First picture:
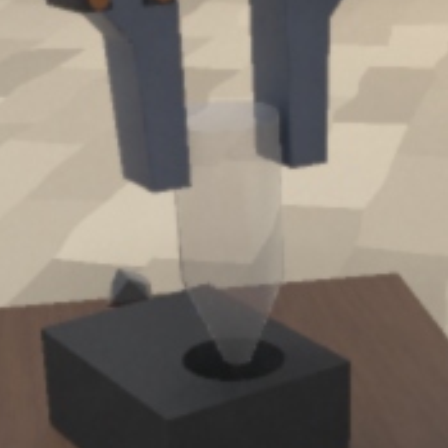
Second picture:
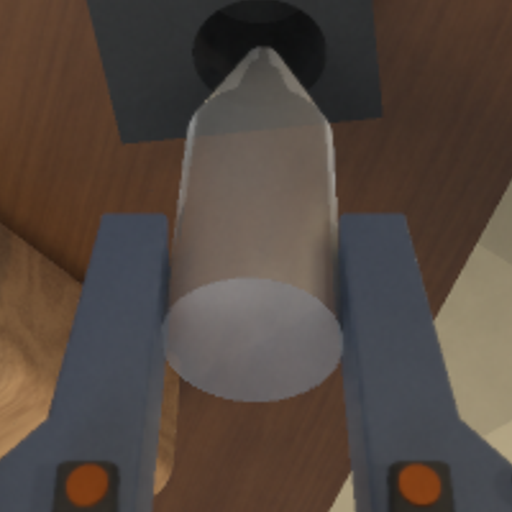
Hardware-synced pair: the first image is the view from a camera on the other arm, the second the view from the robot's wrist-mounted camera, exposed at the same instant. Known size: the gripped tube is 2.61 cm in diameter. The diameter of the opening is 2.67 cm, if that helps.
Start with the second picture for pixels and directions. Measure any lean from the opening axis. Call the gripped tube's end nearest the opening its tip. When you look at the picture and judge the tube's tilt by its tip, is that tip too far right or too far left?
The tip is too far right.
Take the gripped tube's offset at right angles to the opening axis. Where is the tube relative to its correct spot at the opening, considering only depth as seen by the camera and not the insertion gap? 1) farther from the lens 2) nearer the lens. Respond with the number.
1
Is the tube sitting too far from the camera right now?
Yes
